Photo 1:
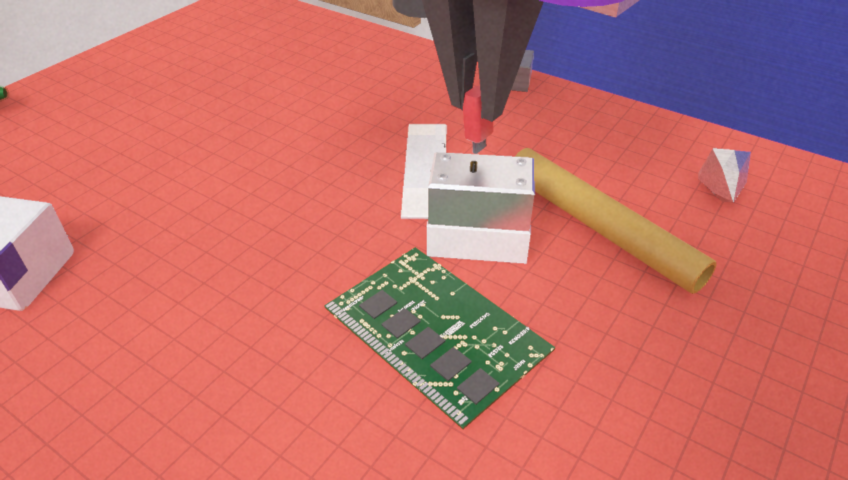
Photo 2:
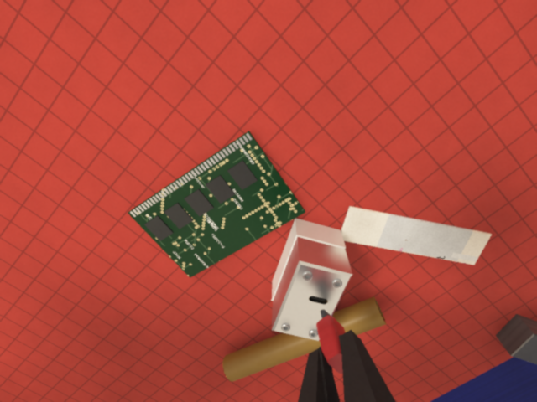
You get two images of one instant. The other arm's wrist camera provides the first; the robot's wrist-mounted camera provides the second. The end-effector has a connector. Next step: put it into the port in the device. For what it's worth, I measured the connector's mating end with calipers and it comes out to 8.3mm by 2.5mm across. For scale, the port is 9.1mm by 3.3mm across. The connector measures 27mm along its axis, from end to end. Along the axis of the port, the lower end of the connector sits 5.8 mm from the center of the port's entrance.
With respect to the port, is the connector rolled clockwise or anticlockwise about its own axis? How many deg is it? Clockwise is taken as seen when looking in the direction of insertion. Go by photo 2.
clockwise, 33°
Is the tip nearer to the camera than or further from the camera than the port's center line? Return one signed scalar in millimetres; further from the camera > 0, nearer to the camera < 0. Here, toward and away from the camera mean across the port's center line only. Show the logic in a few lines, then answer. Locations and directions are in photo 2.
Photo 2: tip at [326, 315], port at [318, 300]
Photo 1: tip at [479, 149], port at [473, 166]
Let g be the gap along the axis, d the offset away from photo 2's camera, and s the offset to the right in photo 2
s ≈ 2.8 mm
In photo 2 it looks 6.7 mm out along the axis: 0.67 g + 0.74 d - 0.01 s = 6.7
In photo 1 it looks 2.2 mm across the axis (right is positive): 0.91 d - 0.42 s = 2.2
Solving: g = 5.9 mm, d = 3.7 mm
So: 3.7
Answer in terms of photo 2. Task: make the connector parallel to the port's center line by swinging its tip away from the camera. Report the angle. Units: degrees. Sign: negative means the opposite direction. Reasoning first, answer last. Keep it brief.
Tip at [326, 315]
20 mm back along its center line: [336, 349]
If it were straight, that would be at [333, 352]
The difference has a component of 2.4 px nearer to the camera
At about 1.8 px/mm, that's 2.4 / 1.8 = 1.3 mm
Its rear end leans asin(1.3 / 20) = 4° that way, so its tip points further from the camera
So: -4
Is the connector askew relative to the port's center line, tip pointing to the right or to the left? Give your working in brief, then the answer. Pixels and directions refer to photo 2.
Tip at [326, 315]
20 mm back along its center line: [336, 349]
If it were straight, that would be at [333, 352]
The difference has a component of 3.8 px to the right
At about 2.57 px/mm, that's 3.8 / 2.57 = 1.5 mm
Its rear end leans asin(1.5 / 20) = 4° that way, so its tip points to the left
So: left
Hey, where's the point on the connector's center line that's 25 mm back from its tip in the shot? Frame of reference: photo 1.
[477, 95]
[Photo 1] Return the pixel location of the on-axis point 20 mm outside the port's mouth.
[475, 125]
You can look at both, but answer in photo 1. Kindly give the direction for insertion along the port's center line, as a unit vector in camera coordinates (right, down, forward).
[0.01, 0.74, 0.68]
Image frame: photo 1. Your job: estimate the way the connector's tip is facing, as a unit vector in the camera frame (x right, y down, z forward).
[0.10, 0.76, 0.64]
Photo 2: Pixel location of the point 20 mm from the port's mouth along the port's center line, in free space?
[323, 334]
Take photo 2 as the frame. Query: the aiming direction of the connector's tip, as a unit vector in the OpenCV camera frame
[-0.05, -0.36, 0.93]
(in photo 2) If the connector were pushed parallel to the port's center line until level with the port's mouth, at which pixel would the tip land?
[325, 305]
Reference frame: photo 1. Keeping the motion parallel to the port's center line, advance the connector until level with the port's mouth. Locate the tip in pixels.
[479, 161]
